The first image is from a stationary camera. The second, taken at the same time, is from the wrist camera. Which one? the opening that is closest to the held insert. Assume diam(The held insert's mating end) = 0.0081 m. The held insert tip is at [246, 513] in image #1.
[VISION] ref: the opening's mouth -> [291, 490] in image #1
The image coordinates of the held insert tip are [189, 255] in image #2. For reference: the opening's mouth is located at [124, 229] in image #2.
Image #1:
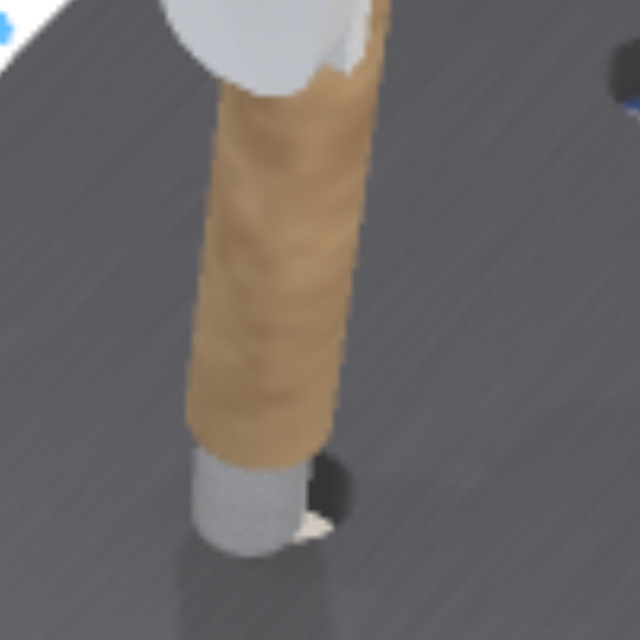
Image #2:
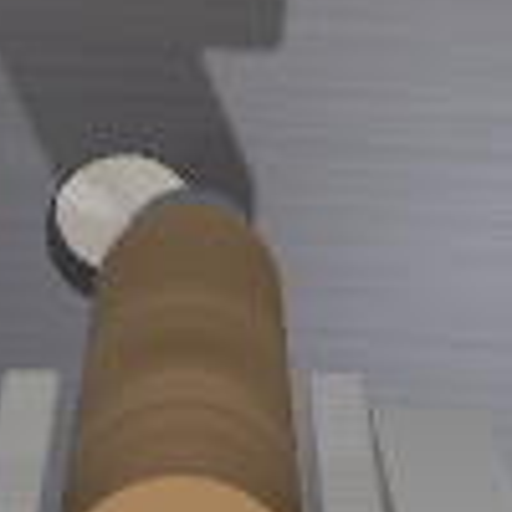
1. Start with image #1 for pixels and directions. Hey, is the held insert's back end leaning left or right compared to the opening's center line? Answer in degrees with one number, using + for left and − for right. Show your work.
Tip at [246, 513]
30 mm back along its center line: [281, 233]
If it were straight, that would be at [271, 228]
The difference has a component of 10.9 px right
At about 14.75 px/mm, that's 10.9 / 14.75 = 0.7 mm
Its back end leans asin(0.7 / 30) = 1° that way, so its tip points left
=> -1

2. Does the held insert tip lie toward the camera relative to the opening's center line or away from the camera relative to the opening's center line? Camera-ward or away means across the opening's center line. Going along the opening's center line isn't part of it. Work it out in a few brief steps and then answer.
Image #1: tip at [246, 513], opening at [291, 490]
Image #2: tip at [189, 255], opening at [124, 229]
Let g be the gap along the axis, d the offset away from image #1's camera, and s the offset to the right in image #1
s ≈ -3.0 mm
In image #1 it looks -1.9 mm out along the axis: 0.64 g + 0.77 d = -1.9
In image #2 it looks 3.9 mm across the axis (right is positive): -0.84 d - 0.54 s = 3.9
Solving: g = 0.3 mm, d = -2.7 mm
=> Toward
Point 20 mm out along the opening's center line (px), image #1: [308, 303]
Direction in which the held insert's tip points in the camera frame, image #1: [-0.07, 0.51, 0.86]
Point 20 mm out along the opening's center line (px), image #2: [116, 316]
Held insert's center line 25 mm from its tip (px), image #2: [186, 357]
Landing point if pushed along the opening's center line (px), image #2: [189, 254]
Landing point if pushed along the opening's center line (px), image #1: [246, 515]

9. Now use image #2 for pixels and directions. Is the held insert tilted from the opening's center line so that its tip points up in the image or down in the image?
Down

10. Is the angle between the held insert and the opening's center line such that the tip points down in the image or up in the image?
Down
